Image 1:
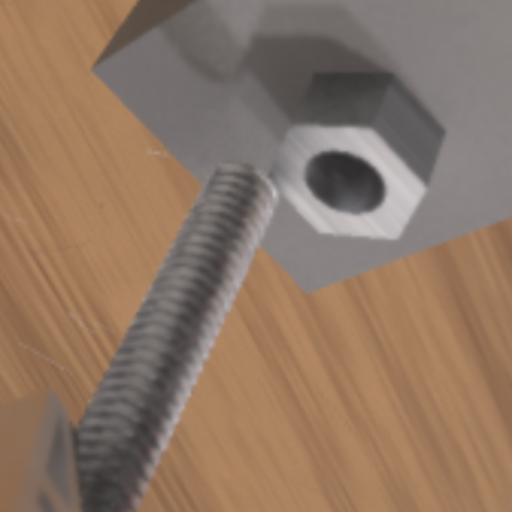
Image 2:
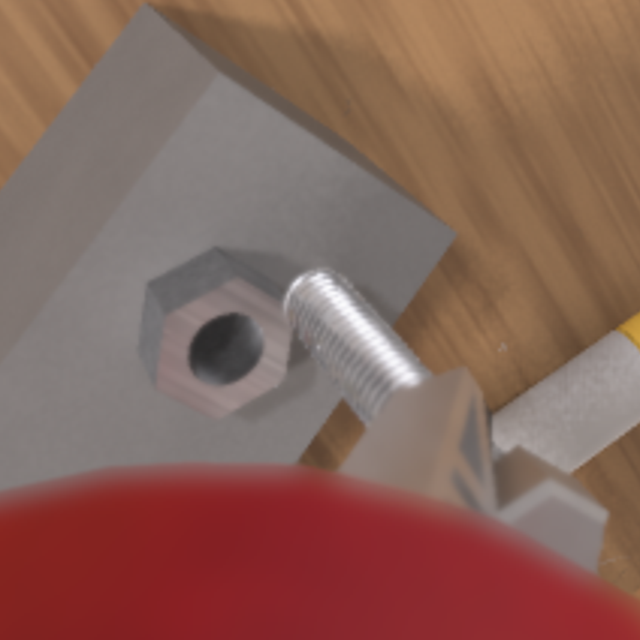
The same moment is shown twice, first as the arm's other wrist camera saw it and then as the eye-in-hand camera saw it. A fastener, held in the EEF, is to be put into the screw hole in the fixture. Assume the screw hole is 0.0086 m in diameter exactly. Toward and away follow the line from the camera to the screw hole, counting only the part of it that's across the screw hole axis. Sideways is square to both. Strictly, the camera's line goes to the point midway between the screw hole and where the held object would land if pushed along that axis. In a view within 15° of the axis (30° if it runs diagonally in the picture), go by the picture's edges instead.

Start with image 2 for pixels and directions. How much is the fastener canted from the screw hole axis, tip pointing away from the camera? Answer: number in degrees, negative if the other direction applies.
0
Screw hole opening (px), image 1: [344, 182]
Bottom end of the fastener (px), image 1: [243, 188]
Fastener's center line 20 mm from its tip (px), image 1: [175, 327]
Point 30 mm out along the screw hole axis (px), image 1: [251, 414]
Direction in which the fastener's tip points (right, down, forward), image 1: [0.42, -0.55, 0.72]
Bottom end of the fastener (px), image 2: [316, 299]
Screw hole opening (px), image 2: [226, 349]
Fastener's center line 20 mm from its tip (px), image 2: [384, 382]
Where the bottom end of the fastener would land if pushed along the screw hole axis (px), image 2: [313, 295]
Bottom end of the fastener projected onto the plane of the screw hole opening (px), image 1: [246, 181]
